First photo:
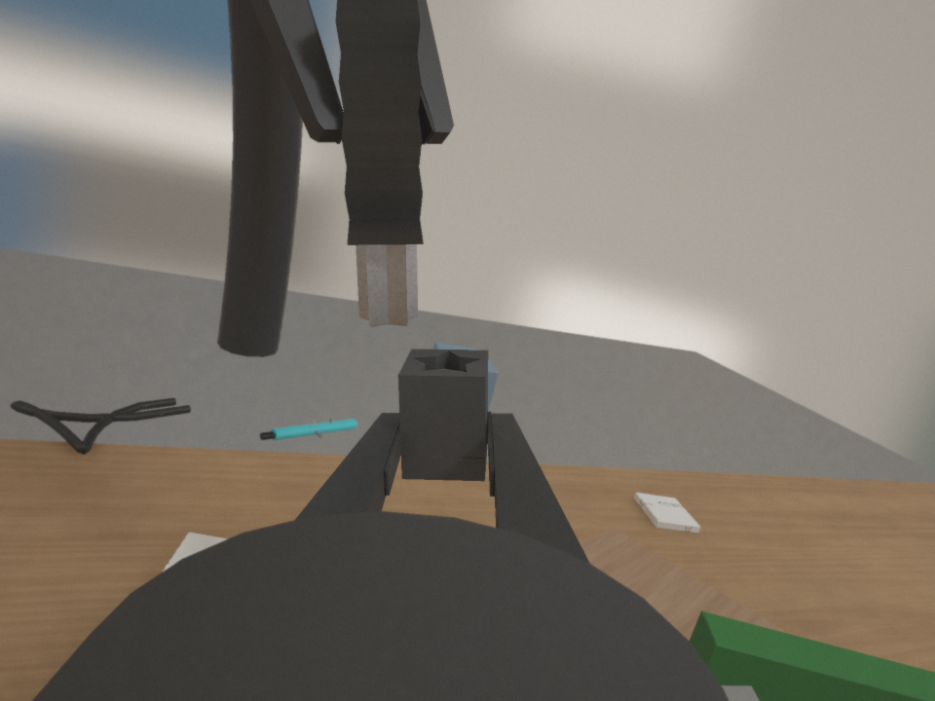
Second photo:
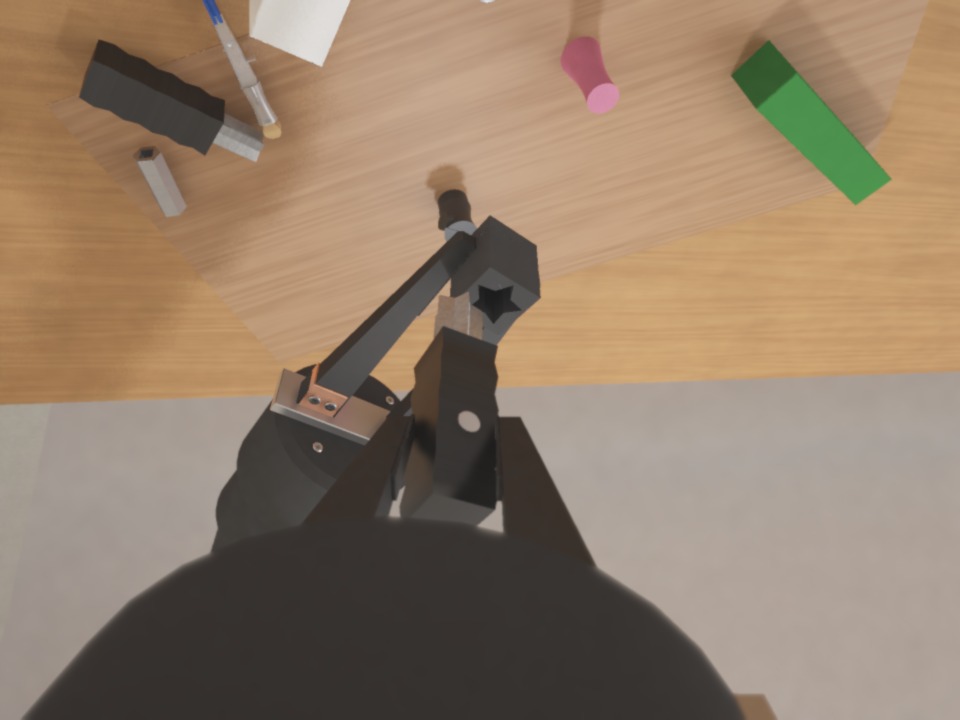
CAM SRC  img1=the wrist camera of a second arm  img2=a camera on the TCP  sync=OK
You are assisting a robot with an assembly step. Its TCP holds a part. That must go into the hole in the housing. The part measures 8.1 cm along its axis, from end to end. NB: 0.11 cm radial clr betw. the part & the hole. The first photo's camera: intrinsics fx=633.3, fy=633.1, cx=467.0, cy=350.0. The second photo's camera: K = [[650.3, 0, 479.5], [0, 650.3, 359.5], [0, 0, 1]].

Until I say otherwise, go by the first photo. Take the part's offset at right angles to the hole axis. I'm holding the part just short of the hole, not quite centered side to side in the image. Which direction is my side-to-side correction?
Rightward.
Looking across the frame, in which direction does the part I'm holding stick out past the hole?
To the left.
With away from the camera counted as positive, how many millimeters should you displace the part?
-1.6 mm
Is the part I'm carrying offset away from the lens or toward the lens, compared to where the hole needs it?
It's offset away from the lens.
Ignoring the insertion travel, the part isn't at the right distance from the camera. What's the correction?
Bring it closer to the camera.
